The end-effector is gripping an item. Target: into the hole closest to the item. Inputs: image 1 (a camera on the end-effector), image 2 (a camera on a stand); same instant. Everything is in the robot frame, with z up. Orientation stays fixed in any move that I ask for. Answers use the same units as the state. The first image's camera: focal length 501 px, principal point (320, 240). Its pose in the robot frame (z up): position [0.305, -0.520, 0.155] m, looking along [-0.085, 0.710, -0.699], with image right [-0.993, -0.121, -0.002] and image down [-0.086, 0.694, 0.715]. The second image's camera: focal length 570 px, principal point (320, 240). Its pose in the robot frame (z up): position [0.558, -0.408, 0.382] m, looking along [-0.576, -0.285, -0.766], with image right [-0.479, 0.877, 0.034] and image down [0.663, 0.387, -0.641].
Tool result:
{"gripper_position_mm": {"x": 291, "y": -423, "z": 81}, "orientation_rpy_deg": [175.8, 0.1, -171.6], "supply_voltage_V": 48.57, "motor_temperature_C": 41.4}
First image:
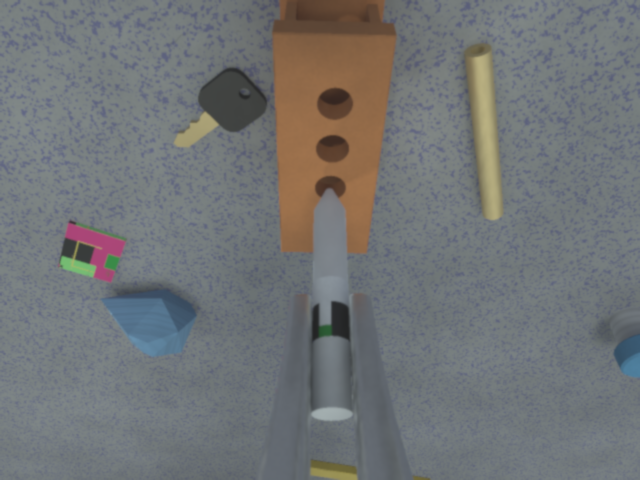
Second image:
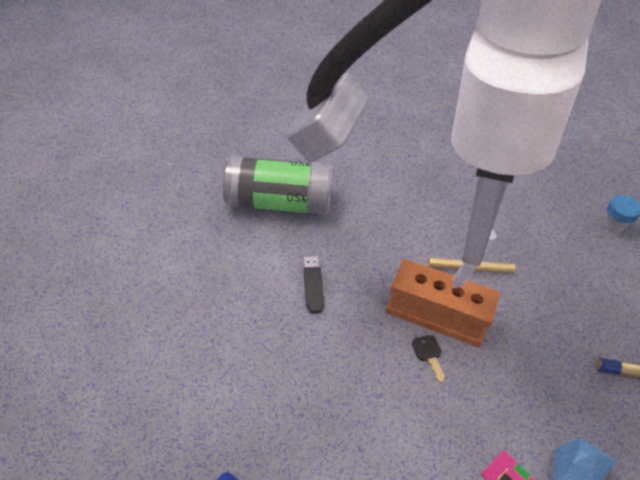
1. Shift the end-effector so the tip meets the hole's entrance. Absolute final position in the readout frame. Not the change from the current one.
{"x": 290, "y": -420, "z": 76}

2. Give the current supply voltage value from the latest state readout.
48.57 V
